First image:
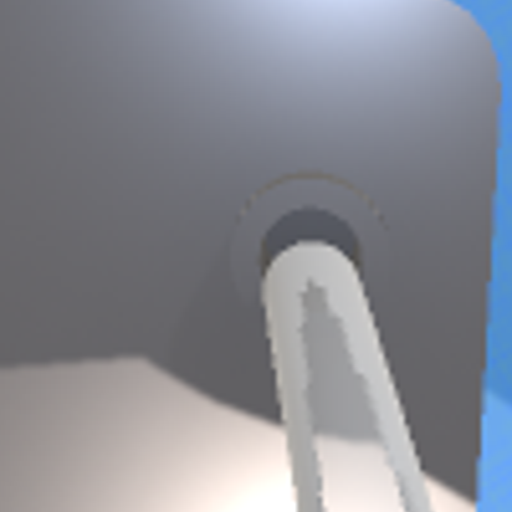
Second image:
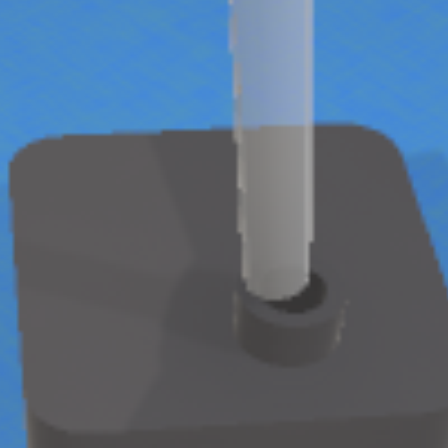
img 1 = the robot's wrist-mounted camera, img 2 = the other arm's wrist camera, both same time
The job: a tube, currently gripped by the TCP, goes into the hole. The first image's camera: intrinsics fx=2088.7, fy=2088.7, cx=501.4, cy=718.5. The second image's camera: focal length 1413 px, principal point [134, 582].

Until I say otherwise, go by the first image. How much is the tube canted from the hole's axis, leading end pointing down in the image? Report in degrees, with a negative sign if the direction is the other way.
-7
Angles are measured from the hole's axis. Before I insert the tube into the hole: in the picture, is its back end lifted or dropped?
Dropped
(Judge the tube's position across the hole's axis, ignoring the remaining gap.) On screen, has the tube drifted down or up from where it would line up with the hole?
Down
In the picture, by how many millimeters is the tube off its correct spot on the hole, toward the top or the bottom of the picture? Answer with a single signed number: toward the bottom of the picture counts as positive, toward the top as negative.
+3.0 mm
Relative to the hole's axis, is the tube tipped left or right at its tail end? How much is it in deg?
Right, 3°
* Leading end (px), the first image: [312, 290]
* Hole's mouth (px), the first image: [310, 260]
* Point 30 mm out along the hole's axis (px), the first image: [311, 295]
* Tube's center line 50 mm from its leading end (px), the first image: [345, 431]
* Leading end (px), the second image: [276, 275]
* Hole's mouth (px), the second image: [292, 289]
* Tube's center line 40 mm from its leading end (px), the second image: [271, 66]
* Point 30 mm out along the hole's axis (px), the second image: [313, 132]
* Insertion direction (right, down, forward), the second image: [-0.01, 0.60, 0.80]
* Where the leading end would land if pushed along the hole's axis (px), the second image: [274, 291]
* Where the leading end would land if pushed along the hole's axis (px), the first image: [312, 286]
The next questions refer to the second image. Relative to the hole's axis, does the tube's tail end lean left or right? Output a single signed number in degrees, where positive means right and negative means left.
-6
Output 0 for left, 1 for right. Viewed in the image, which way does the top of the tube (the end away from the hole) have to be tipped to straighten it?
1
